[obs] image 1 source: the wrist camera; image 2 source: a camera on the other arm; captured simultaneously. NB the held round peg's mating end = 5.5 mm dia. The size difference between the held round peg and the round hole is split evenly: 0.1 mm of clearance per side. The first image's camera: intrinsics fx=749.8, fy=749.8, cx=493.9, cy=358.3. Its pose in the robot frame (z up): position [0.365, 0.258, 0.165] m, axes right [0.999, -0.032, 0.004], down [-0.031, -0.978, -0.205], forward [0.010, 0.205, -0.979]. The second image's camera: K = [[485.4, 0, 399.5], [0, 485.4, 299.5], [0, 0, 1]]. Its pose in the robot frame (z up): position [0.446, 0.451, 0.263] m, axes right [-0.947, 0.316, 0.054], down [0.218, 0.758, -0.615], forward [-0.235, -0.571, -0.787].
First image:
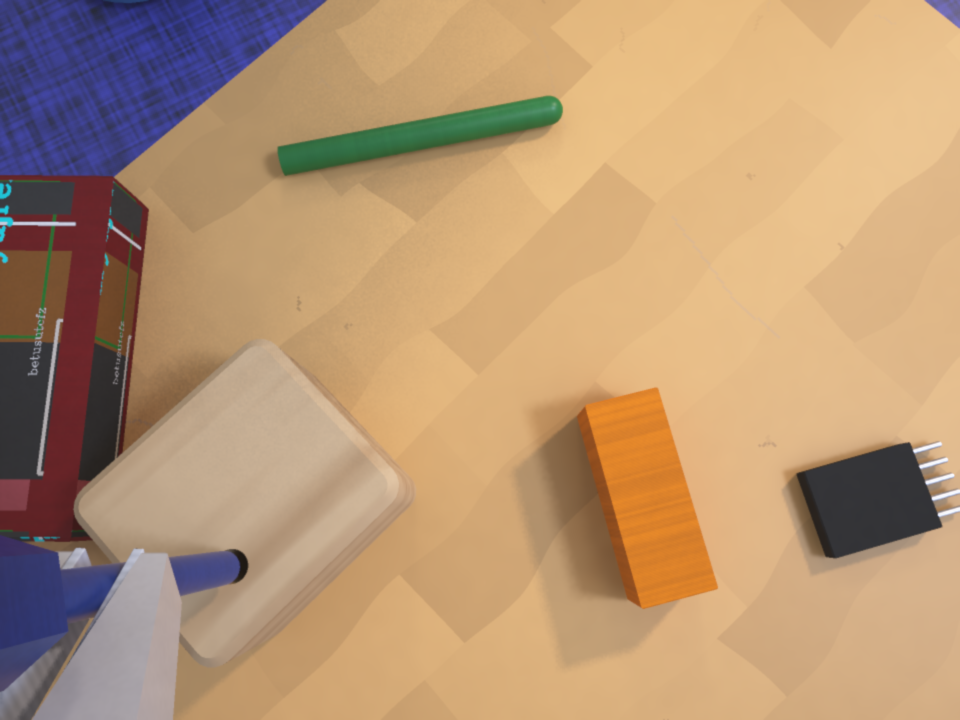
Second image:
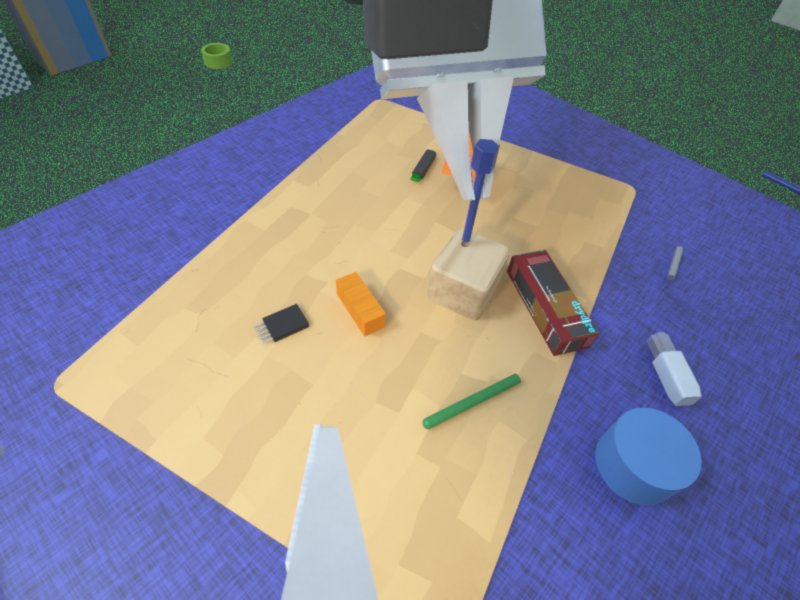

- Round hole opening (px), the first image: [231, 566]
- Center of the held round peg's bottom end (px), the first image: [223, 568]
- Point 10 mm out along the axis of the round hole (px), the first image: [209, 570]
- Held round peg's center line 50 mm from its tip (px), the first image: [49, 599]
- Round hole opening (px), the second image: [465, 244]
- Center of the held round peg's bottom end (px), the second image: [466, 239]
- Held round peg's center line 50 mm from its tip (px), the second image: [479, 178]
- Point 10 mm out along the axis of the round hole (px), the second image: [467, 233]
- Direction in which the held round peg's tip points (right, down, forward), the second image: [-0.05, 0.61, 0.79]
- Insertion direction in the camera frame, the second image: [-0.05, 0.62, 0.79]
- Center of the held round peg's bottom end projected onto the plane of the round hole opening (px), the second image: [465, 244]
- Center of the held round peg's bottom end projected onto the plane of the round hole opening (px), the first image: [231, 566]
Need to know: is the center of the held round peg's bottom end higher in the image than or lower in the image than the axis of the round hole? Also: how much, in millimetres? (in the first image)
0 mm
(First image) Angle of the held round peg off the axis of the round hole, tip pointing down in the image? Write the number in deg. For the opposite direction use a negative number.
0.3
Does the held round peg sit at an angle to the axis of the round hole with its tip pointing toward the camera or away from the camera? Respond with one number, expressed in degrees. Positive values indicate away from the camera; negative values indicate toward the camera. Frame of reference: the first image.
0.2
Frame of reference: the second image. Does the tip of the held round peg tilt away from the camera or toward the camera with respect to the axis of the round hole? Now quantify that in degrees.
Away, 0.4°
